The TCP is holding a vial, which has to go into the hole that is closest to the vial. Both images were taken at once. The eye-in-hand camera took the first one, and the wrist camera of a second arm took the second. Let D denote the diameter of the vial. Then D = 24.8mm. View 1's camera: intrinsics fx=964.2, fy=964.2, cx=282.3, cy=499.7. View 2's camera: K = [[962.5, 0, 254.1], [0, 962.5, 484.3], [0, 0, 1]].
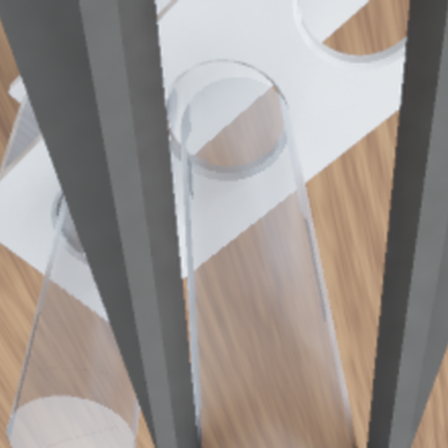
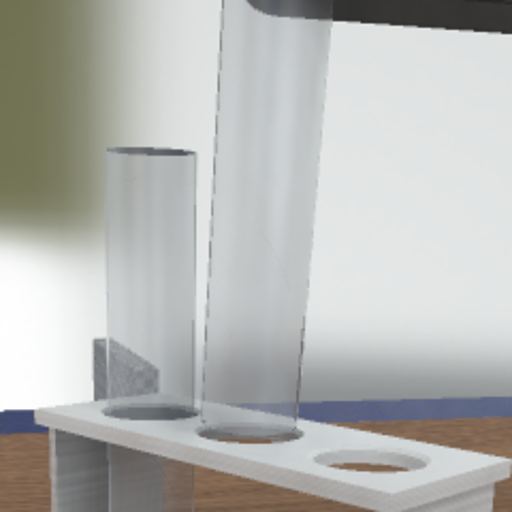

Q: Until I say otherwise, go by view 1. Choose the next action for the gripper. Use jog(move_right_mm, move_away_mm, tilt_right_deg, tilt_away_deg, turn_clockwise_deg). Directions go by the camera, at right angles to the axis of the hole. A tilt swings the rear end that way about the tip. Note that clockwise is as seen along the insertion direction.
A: jog(-2.5, -0.1, -5, 3, 0)
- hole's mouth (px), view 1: [225, 123]
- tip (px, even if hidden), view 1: [236, 130]
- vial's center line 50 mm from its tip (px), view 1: [253, 266]
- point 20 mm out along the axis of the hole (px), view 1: [222, 174]
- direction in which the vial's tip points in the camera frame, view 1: [-0.09, -0.75, 0.65]
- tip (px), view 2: [248, 425]
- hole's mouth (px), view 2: [249, 432]
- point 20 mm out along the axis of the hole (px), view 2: [251, 355]
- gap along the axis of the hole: 2.3 mm
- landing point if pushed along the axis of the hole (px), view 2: [248, 434]
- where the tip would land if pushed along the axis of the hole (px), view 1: [236, 124]
